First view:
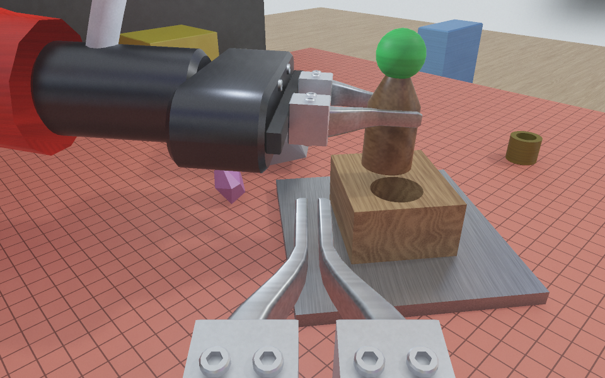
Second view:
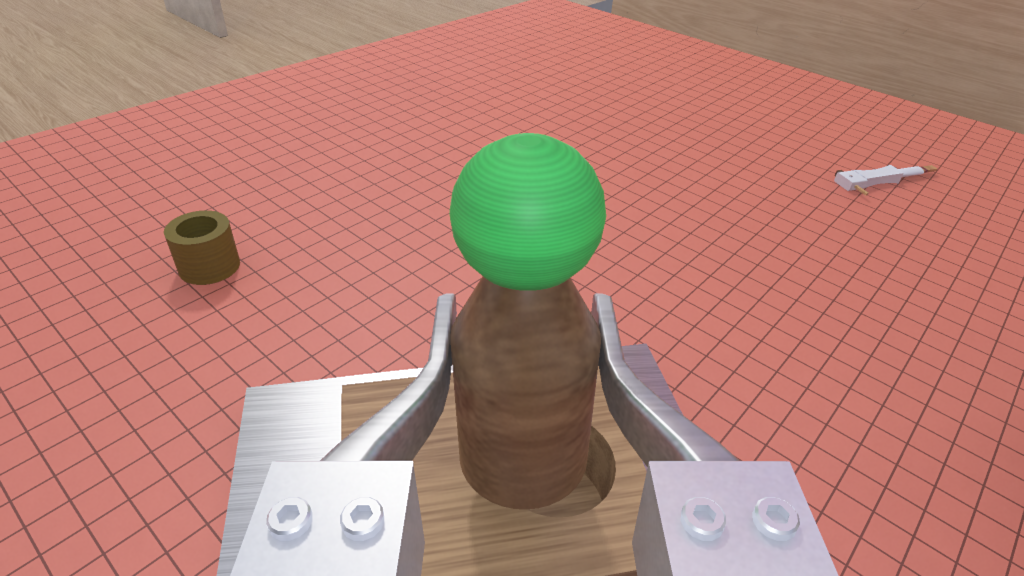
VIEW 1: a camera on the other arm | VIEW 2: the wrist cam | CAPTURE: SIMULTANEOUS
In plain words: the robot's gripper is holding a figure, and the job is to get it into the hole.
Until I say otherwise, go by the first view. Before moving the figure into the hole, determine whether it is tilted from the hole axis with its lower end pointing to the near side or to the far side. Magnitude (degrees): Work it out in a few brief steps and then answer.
If it were straight, the figure would be seen about 64° from end-on
It's seen about 67° from end-on
Its top leans 67 - 64 = 3° to the far side, so its lower end points to the near side
So: near side, 3 degrees
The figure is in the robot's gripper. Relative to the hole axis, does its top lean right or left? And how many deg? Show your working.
Lower end at x=385, y=165
50 mm back along its center line: x=399, y=64
If it were straight, that would be at x=395, y=65
The difference has a component of 4.0 px right
At about 2.26 px/mm, that's 4.0 / 2.26 = 1.8 mm
Its top leans asin(1.8 / 50) = 2° that way, so its lower end points left
So: right, 2 degrees
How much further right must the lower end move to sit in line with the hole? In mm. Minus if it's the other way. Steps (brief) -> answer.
Lower end at x=385, y=165, hole at x=396, y=189
Gap along the axis ≈ 9.4 mm
Pushed straight in, it lands at x=384, y=181
Its miss has a component of 12.8 px left
Scale that way ≈ 2.02 px/mm
Offset = 12.8 / 2.02 = 6.3 mm
So: 6.3
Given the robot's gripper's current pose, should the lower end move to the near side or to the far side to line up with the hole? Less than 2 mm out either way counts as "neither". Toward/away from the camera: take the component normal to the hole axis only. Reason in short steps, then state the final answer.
The first view: lower end at x=385, y=165, hole at x=396, y=189
The second view: lower end at x=523, y=454, hole at x=554, y=460
Let g be the gap along the axis, d the offset away from the first view's camera, and s the offset to the right in the first view
s ≈ -6.3 mm
In the first view it looks 11.2 mm out along the axis: 0.88 g + 0.48 d + 0.01 s = 11.2
In the second view it looks -6.1 mm across the axis (right is positive): -1.0 d - 0.05 s = -6.1
Solving: g = 9.3 mm, d = 6.4 mm
So: near side
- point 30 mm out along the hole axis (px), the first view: x=402, y=132
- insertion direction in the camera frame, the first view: [0.01, 0.87, 0.49]
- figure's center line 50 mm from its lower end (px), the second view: x=527, y=238
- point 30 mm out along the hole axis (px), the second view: x=569, y=362
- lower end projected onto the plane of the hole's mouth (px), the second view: x=520, y=482
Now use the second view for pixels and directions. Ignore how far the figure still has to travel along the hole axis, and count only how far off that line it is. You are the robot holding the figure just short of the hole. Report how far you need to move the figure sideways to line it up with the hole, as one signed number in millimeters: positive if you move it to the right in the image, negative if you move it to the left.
+6.4 mm
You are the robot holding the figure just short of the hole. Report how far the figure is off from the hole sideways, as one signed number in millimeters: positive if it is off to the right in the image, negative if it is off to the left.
-6.4 mm
